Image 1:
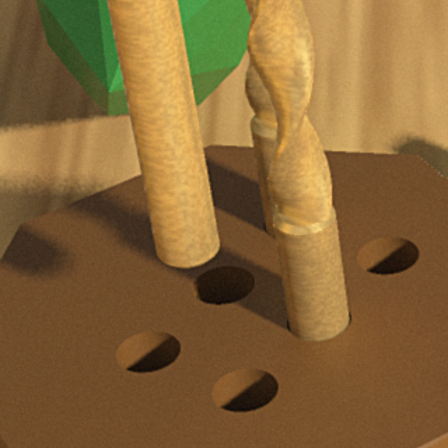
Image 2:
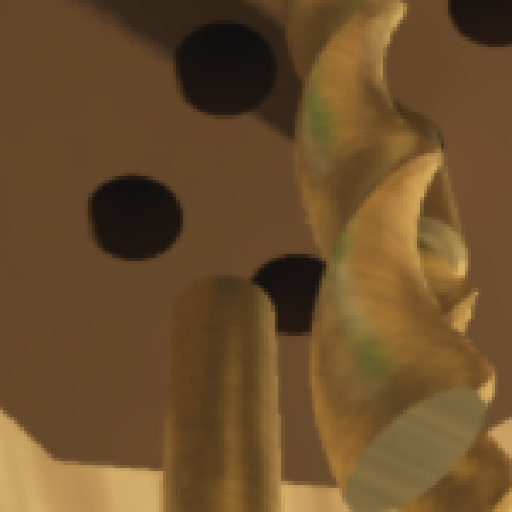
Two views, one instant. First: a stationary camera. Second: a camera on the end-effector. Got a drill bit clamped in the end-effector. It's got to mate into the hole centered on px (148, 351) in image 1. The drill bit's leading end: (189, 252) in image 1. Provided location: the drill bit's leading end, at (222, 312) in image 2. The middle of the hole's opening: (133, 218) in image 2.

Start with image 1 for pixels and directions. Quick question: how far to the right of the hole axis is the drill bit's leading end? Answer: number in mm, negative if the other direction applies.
7.3

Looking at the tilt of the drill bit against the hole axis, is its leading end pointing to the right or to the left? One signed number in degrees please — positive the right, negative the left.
0

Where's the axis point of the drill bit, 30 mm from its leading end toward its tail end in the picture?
(149, 41)

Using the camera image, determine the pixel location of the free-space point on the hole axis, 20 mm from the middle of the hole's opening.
(121, 224)

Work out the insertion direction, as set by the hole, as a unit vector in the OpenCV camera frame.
[0.07, 0.76, 0.64]

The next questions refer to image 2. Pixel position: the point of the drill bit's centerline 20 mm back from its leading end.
(221, 487)

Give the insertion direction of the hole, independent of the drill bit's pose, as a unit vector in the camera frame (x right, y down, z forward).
[0.03, -0.50, 0.86]

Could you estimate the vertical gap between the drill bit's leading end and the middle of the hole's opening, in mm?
15.1 mm

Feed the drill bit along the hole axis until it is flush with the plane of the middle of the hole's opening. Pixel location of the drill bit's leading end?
(223, 211)

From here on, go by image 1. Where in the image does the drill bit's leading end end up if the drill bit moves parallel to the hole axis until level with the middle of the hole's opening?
(206, 347)

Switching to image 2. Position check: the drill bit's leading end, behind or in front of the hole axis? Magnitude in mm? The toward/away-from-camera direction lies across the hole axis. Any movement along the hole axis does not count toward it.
In front, 1.2 mm

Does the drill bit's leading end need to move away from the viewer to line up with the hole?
Yes
